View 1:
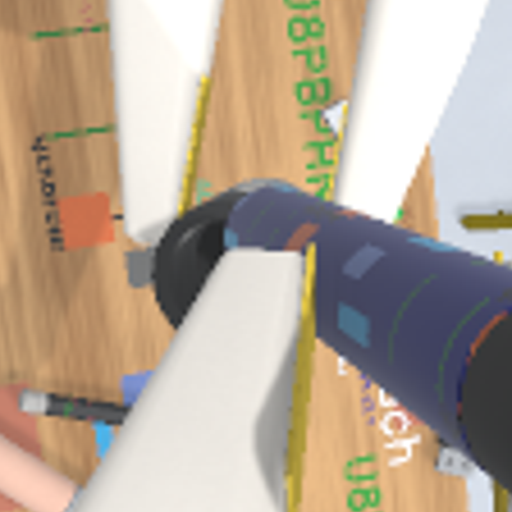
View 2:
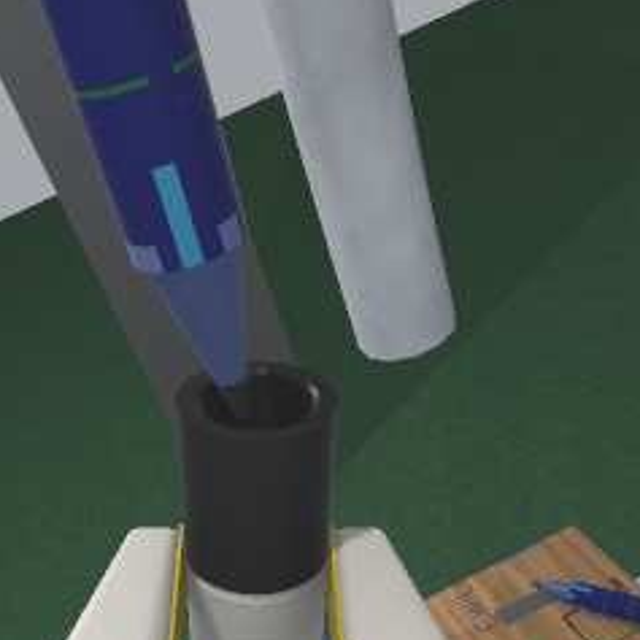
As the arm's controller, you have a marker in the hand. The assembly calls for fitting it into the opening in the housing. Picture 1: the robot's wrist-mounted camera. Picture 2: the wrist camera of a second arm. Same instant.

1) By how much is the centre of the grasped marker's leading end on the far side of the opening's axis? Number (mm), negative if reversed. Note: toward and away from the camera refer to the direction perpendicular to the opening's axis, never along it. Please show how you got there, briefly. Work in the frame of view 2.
Leading end at (242, 416), opening at (256, 397)
Gap along the axis ≈ 2.0 mm
Pushed straight in, it lands at (243, 429)
Its miss has a component of 31.8 px nearer to the camera
Scale that way ≈ 3.84 px/mm
Offset = 31.8 / 3.84 = 8.3 mm
Answer: -8.3
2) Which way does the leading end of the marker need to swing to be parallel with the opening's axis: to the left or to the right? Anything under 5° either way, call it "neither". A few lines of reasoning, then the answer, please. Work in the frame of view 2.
Leading end at (242, 416)
30 mm back along its center line: (167, 175)
If it were straight, that would be at (240, 161)
The difference has a component of 72.4 px to the left
At about 9.6 px/mm, that's 72.4 / 9.6 = 7.5 mm
Its tail end leans asin(7.5 / 30) = 14° that way, so its leading end points to the right
Answer: Left
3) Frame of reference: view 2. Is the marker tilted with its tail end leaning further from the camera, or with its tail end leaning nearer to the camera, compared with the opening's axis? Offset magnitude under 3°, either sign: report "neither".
neither
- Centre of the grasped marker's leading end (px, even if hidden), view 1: (249, 221)
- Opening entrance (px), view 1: (228, 276)
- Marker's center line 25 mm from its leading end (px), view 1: (280, 239)
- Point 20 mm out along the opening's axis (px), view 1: (210, 294)
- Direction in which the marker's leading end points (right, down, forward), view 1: [-0.25, -0.16, 0.96]
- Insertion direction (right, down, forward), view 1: [0.01, -0.16, 0.99]
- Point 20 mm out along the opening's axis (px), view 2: (256, 247)
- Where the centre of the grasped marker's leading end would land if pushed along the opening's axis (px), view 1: (250, 220)
